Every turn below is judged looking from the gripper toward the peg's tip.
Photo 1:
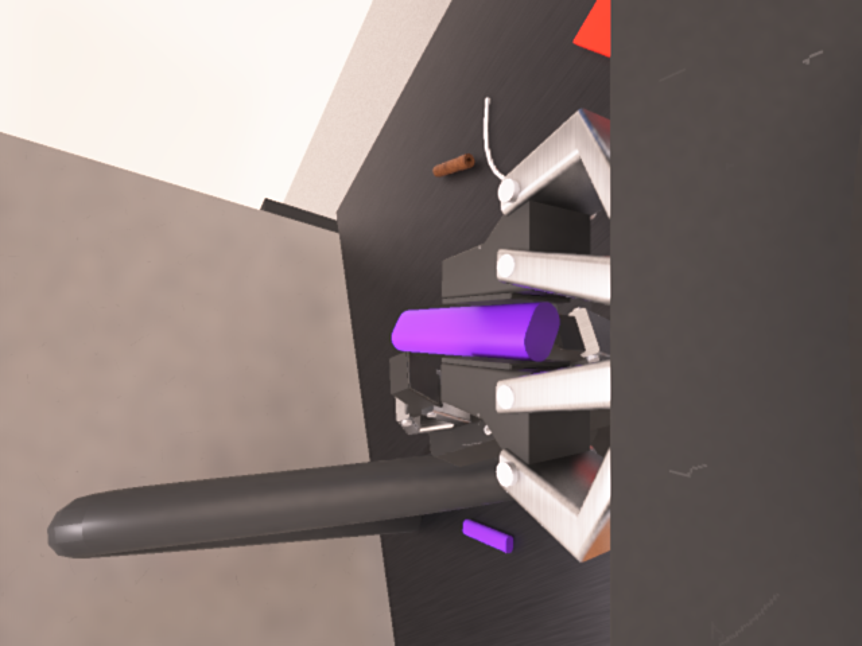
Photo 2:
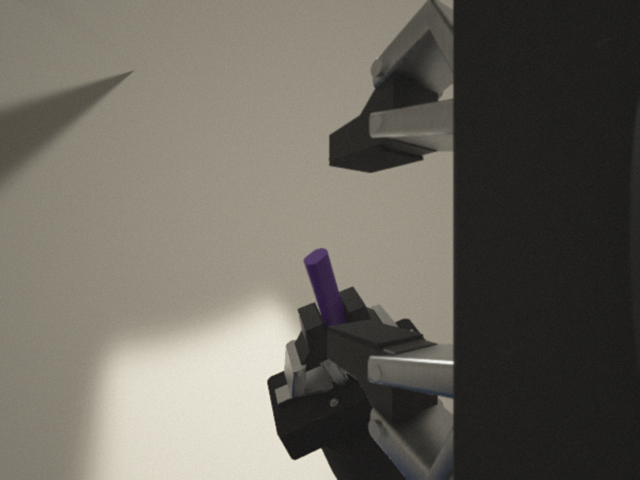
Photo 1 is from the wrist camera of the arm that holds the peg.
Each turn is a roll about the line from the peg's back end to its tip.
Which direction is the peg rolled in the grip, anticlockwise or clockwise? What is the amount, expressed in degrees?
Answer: clockwise, 27 deg
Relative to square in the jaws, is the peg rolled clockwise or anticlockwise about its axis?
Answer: clockwise
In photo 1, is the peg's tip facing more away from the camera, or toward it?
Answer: away
